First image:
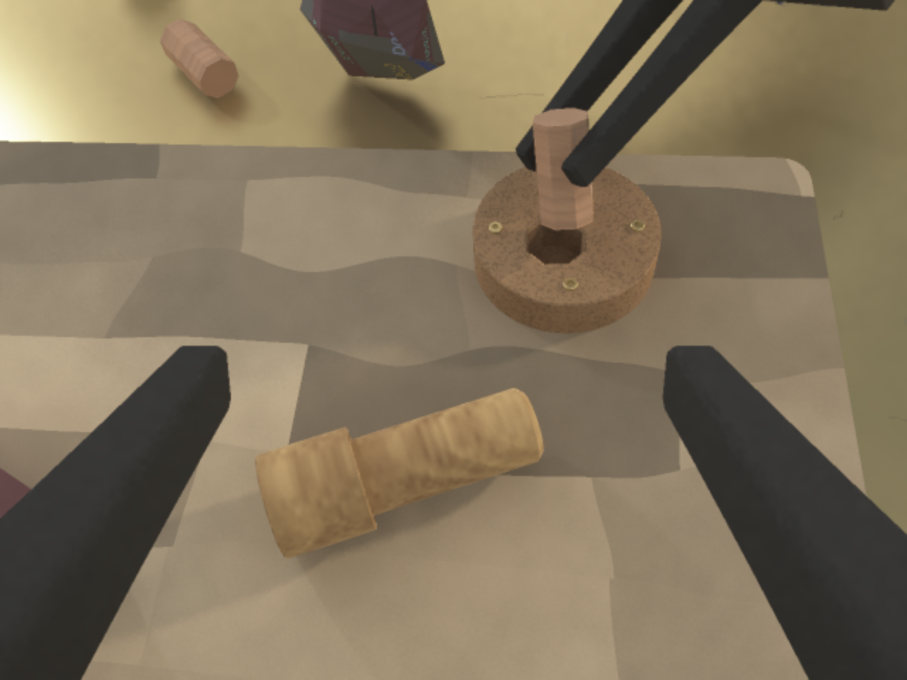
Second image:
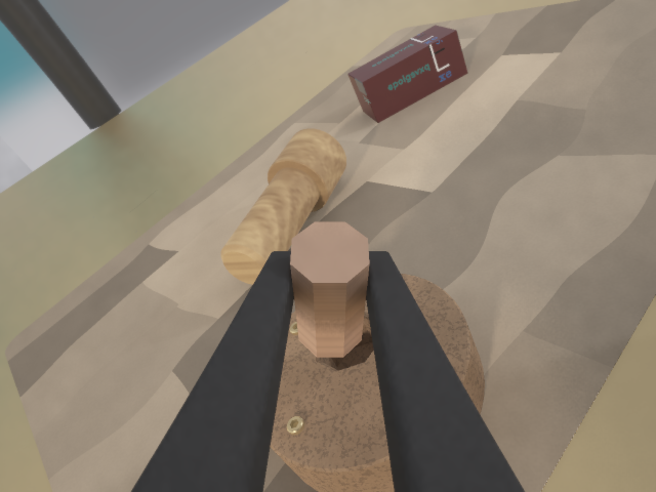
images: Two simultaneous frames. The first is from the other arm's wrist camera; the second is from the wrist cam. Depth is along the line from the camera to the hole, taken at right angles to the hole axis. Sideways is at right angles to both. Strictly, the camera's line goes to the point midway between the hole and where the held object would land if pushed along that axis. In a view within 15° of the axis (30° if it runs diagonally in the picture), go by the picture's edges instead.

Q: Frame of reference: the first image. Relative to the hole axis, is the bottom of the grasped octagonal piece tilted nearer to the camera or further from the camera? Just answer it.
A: Nearer
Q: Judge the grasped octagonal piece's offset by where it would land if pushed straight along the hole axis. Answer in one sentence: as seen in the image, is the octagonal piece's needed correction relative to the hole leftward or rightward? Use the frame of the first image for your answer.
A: Its needed correction is leftward.
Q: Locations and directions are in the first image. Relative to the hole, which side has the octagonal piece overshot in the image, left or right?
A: Right
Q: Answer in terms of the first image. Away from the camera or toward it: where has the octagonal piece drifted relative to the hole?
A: Away from it
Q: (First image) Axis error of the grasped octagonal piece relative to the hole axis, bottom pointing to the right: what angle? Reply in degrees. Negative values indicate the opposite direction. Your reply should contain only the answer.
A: +8
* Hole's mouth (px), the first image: [555, 240]
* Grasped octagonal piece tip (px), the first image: [567, 218]
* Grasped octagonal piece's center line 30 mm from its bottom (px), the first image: [561, 128]
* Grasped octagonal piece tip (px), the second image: [330, 328]
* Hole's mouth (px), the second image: [347, 338]
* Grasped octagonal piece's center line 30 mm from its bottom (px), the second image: [329, 261]
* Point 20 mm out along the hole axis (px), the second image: [318, 291]
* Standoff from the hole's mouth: 9.3 mm
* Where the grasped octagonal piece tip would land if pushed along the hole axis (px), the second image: [343, 349]
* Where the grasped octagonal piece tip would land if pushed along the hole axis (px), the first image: [566, 236]
